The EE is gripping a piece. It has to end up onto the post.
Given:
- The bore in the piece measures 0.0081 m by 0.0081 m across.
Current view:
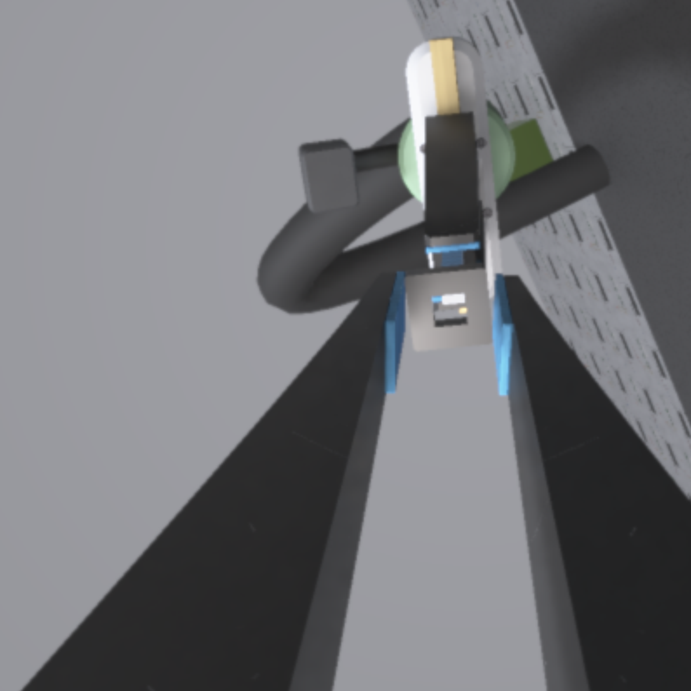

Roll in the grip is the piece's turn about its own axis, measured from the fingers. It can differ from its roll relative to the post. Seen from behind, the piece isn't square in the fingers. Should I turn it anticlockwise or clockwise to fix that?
clockwise

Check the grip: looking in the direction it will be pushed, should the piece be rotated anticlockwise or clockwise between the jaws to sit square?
It should be rotated clockwise between the jaws.

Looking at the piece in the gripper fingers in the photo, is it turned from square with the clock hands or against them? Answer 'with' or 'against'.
against

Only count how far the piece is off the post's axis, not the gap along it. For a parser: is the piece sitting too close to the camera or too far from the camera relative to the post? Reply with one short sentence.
It is too close to the camera.

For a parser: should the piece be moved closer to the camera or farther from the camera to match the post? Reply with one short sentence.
It should be moved farther from the camera.
